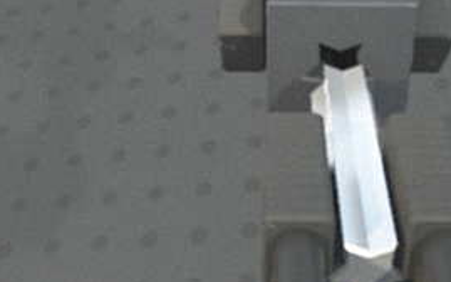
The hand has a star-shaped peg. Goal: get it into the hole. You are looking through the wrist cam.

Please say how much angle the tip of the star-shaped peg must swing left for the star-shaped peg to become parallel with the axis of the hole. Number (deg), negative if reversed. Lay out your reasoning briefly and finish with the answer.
Tip at (341, 84)
30 mm back along its center line: (359, 211)
If it were straight, that would be at (359, 211)
The difference has a component of 0.0 px left
At about 7.16 px/mm, that's 0.0 / 7.16 = 0.0 mm
Its back end leans asin(0.0 / 30) = 0° that way
Answer: 0

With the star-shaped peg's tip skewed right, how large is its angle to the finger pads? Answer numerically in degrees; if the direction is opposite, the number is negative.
0

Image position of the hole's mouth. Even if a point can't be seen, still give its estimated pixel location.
(339, 68)

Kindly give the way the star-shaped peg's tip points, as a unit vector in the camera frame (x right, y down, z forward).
[-0.01, -0.45, 0.89]

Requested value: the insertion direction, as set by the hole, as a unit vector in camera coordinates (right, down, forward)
[-0.01, -0.45, 0.89]

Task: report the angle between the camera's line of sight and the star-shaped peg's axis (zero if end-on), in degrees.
36°

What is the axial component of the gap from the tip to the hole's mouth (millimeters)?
4.9 mm

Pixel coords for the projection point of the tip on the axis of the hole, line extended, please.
(341, 84)

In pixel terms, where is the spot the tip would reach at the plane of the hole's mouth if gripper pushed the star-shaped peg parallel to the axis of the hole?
(339, 68)
